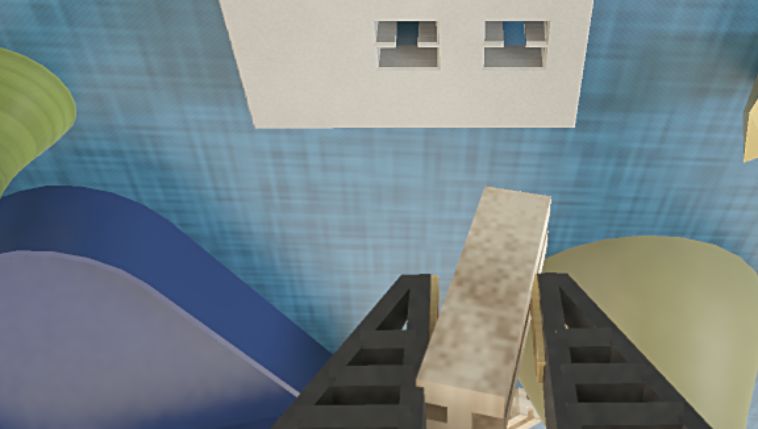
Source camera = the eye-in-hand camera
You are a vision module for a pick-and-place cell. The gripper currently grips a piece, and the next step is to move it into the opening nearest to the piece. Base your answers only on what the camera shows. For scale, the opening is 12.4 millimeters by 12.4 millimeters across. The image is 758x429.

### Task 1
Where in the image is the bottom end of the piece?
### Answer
(516, 217)

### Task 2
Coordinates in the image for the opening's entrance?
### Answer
(514, 46)

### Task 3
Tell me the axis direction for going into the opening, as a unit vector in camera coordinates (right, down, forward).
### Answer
[0.00, -0.72, 0.70]

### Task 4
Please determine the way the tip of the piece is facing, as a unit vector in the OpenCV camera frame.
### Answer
[0.23, -0.50, 0.84]

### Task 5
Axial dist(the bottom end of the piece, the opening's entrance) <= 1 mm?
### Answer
No

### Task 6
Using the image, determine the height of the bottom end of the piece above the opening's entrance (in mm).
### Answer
42.4 mm

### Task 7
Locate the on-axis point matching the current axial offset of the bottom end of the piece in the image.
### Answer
(527, 216)

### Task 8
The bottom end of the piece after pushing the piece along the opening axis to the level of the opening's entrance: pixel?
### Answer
(505, 47)

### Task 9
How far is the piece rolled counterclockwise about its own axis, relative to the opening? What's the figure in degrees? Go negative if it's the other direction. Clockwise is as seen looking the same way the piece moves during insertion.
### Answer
1

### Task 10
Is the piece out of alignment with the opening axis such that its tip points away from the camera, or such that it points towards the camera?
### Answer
Away

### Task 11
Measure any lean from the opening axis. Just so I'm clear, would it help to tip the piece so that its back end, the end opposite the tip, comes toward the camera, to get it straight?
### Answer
No

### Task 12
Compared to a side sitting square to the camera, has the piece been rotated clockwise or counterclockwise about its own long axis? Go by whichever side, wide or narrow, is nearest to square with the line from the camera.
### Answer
Counterclockwise

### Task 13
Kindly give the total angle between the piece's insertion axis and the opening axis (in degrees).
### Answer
20 degrees
